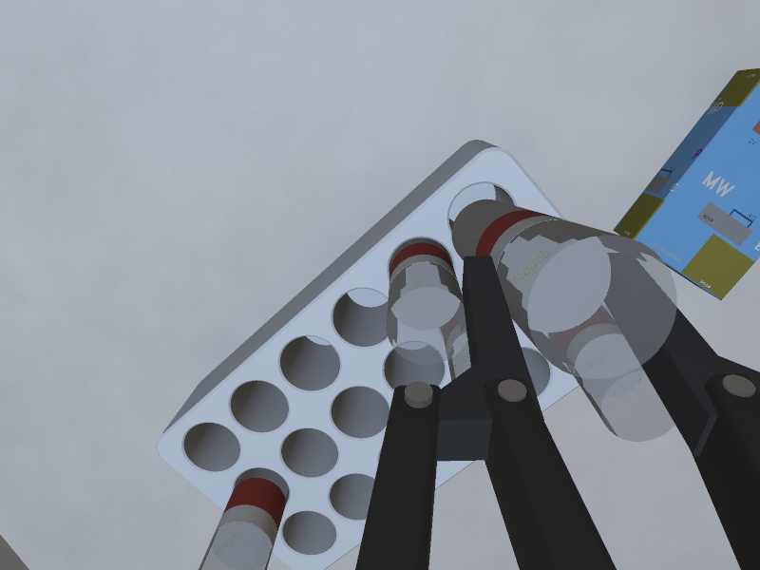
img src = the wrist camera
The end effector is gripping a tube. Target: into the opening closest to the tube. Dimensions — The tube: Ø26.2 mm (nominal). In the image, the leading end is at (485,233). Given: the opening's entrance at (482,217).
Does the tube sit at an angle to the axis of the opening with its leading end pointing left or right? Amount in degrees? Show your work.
Leading end at (485,233)
50 mm back along its center line: (515,253)
If it were straight, that would be at (509,270)
The difference has a component of 4.5 px right
At about 3.41 px/mm, that's 4.5 / 3.41 = 1.3 mm
Its rear end leans asin(1.3 / 50) = 1° that way, so its leading end points left
So: 1° left
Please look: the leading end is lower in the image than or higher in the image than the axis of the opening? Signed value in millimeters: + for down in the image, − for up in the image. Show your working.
Leading end at (485,233), opening at (482,217)
Gap along the axis ≈ 15.9 mm
Pushed straight in, it lands at (479,225)
Its miss has a component of 7.8 px down in the image
Scale that way ≈ 2.41 px/mm
Offset = 7.8 / 2.41 = 3.2 mm
So: 3.2
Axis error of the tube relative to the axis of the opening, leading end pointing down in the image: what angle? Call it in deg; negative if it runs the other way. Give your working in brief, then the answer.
Leading end at (485,233)
50 mm back along its center line: (515,253)
If it were straight, that would be at (509,270)
The difference has a component of 16.8 px up in the image
At about 3.28 px/mm, that's 16.8 / 3.28 = 5.1 mm
Its rear end leans asin(5.1 / 50) = 6° that way, so its leading end points down in the image
So: 6
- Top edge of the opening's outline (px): (484,183)
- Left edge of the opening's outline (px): (449,217)
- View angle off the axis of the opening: 14°
